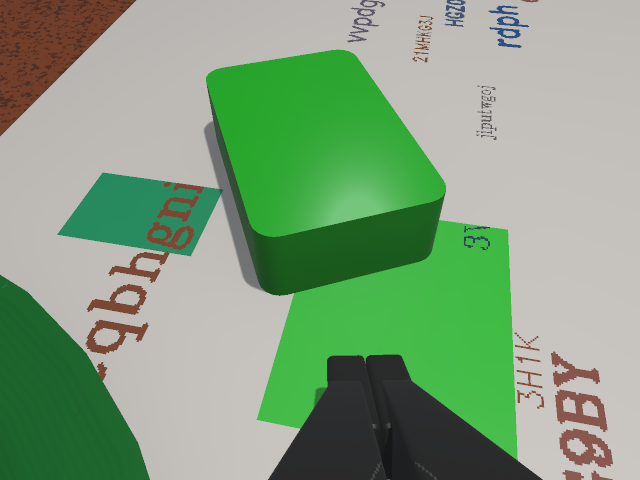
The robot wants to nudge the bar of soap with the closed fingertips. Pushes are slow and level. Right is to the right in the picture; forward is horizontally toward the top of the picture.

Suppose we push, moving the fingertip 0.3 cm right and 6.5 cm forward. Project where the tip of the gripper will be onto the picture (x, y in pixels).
[363, 172]

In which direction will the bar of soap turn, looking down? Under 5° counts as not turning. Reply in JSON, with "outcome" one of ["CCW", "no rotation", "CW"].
{"outcome": "CCW"}
